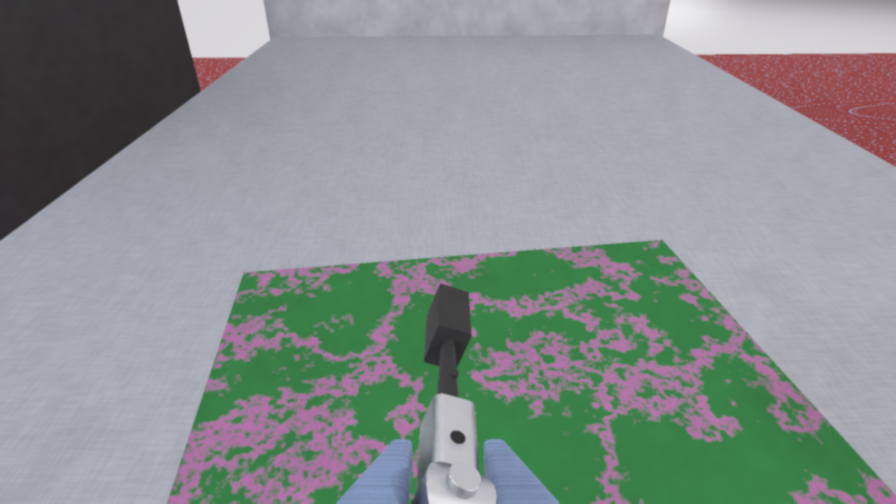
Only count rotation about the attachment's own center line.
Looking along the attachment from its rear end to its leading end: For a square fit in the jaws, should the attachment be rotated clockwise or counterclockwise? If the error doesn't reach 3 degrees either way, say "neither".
counterclockwise
